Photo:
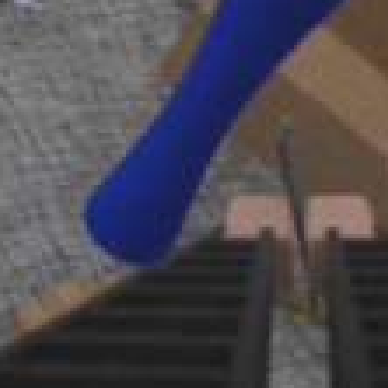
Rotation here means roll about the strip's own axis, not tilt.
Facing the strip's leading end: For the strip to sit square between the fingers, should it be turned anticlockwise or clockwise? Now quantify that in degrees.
11.8 degrees anticlockwise
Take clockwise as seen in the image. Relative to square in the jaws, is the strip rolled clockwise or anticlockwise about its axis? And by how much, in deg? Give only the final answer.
11.8 degrees anticlockwise
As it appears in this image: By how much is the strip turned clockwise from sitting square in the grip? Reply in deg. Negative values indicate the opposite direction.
-11.8
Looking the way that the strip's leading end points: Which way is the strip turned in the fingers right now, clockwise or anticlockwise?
Anticlockwise
